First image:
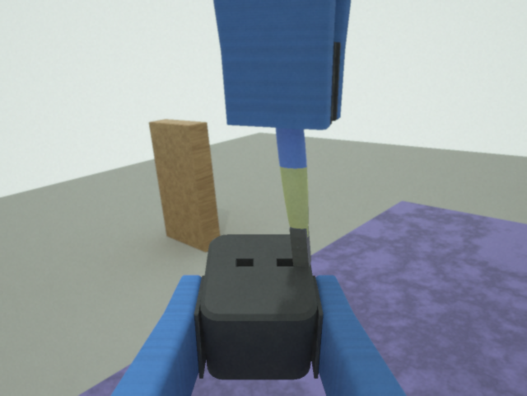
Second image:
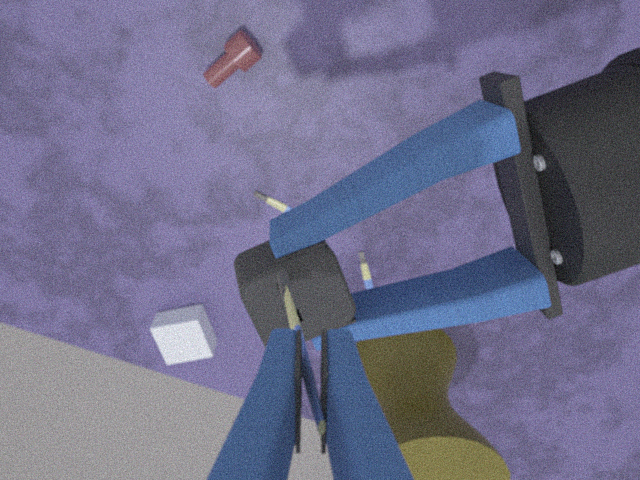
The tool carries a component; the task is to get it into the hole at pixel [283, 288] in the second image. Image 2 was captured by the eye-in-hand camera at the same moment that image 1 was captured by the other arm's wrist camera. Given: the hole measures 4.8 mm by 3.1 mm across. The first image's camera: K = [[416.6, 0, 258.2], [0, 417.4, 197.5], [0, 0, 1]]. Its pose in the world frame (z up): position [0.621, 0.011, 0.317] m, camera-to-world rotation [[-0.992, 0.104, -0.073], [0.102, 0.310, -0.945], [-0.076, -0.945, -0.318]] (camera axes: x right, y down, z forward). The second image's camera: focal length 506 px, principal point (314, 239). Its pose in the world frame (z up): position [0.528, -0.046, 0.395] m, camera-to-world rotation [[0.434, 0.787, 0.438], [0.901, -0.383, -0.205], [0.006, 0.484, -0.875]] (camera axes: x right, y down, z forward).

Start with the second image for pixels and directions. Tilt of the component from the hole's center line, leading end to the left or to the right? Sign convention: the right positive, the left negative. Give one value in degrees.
4
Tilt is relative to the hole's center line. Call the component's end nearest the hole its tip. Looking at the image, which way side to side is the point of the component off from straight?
Right
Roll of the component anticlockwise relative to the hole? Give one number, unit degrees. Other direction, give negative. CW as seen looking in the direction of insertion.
-21
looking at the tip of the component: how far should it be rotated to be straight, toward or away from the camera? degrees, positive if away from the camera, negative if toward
+7°
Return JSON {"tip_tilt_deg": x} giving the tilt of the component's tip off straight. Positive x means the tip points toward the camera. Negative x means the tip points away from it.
{"tip_tilt_deg": 7}
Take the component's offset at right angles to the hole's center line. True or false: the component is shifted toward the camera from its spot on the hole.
True
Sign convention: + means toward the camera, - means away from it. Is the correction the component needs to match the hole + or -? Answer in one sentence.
The correction is -.
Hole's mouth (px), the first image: (285, 262)
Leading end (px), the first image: (302, 263)
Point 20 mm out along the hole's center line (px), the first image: (288, 203)
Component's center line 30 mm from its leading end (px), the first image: (293, 166)
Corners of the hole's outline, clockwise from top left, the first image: (276, 258), (293, 258), (294, 266), (277, 266)
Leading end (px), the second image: (281, 275)
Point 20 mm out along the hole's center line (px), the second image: (295, 317)
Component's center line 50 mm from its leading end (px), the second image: (311, 389)
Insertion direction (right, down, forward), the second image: [-0.22, -0.33, 0.92]
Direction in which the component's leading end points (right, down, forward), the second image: [-0.19, -0.46, 0.86]
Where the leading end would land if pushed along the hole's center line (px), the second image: (281, 274)
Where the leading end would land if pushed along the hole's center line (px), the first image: (302, 264)
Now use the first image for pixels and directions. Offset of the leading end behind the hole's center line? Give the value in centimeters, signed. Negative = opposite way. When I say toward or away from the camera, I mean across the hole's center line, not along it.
-0.1
